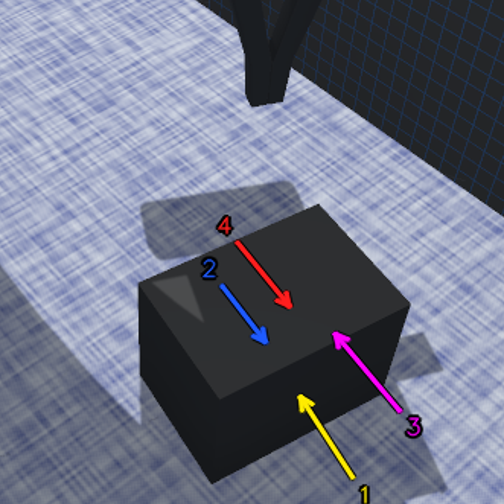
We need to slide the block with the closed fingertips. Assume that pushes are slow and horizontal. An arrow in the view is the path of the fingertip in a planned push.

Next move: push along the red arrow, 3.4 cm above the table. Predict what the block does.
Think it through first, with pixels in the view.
The push goes from (237, 242) to (289, 305).
In the view, it goes mostly down.
The center of mass is at (265, 341).
The push's line passes right of the center of mass.
Pushing down, right of the center of mass, turns it clockwise.
Answer: It slides, and turns clockwise by about 20° (seen from above).
